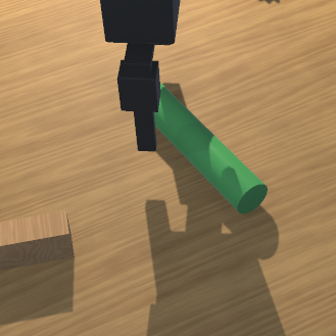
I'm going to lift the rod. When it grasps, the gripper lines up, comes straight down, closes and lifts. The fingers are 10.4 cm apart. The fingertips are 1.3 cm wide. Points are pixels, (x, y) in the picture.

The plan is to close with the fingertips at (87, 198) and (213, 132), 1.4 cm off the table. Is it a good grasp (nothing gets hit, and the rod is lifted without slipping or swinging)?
Yes.
